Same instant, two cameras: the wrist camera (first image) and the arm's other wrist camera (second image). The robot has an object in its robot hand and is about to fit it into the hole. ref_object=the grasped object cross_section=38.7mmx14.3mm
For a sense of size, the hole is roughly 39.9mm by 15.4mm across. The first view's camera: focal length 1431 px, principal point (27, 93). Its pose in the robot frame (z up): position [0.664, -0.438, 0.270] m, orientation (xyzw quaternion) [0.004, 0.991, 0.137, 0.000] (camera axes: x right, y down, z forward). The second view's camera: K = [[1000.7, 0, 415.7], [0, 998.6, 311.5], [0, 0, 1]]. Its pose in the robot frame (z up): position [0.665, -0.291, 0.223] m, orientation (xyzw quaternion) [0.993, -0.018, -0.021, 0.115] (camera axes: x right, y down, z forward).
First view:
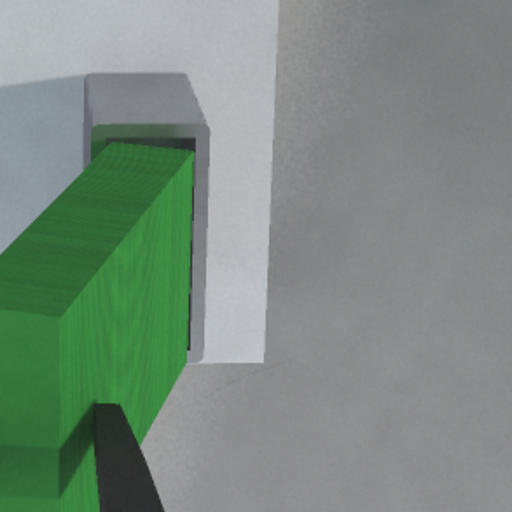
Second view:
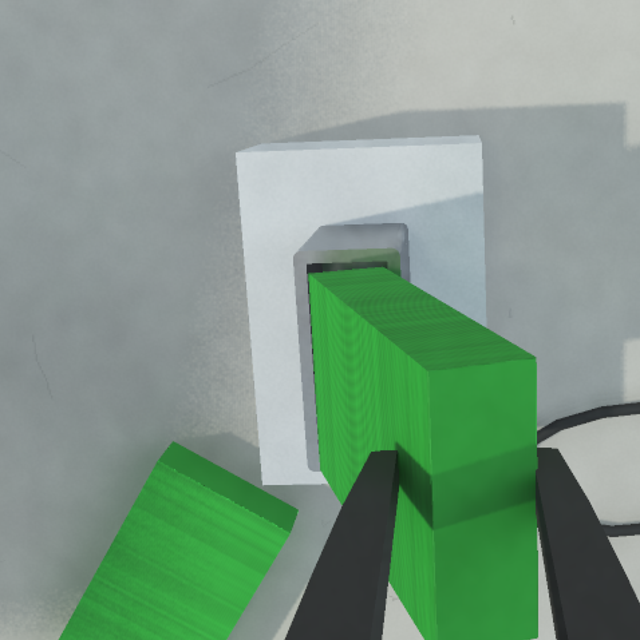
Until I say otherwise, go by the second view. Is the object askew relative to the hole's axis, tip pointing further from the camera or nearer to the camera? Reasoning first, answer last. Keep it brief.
Tip at (351, 369)
50 mm back along its center line: (435, 458)
If it were straight, that would be at (315, 469)
The difference has a component of 41.9 px nearer to the camera
At about 6.53 px/mm, that's 41.9 / 6.53 = 6.4 mm
Its rear end leans asin(6.4 / 50) = 7° that way, so its tip points further from the camera
Answer: further
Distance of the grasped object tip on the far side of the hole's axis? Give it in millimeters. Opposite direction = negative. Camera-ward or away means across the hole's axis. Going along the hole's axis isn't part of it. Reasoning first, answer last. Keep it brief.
The second view: tip at (351, 369), hole at (352, 363)
The first view: tip at (150, 253), hole at (148, 246)
Let g be the gap along the axis, d the offset away from the second view's camera, and s the offset to the right in the second view
s ≈ 0.2 mm
In the second view it looks 1.2 mm out along the axis: 0.29 g + 0.96 d = 1.2
In the first view it looks 1.2 mm out along the axis: 0.38 g - 0.76 d - 0.52 s = 1.2
Solving: g = 3.7 mm, d = 0.1 mm
Answer: 0.1
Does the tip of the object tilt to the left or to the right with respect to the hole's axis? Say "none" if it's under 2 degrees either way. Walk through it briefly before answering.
Tip at (351, 369)
50 mm back along its center line: (435, 458)
If it were straight, that would be at (315, 469)
The difference has a component of 110.0 px to the right
At about 6.96 px/mm, that's 110.0 / 6.96 = 15.8 mm
Its rear end leans asin(15.8 / 50) = 18° that way, so its tip points to the left
Answer: left
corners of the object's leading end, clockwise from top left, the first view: (112, 141), (194, 150), (187, 362), (108, 349)
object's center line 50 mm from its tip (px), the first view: (56, 380)
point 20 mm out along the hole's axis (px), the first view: (158, 292)
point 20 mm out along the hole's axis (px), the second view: (341, 394)
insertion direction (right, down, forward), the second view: [0.04, -0.23, 0.97]
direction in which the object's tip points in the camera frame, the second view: [-0.30, -0.20, 0.93]
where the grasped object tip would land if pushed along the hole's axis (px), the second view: (352, 364)
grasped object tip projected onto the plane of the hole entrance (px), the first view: (148, 245)
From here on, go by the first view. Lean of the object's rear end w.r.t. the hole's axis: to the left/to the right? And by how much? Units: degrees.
left, 19 degrees
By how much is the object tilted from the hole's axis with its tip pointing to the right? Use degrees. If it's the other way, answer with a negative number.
19
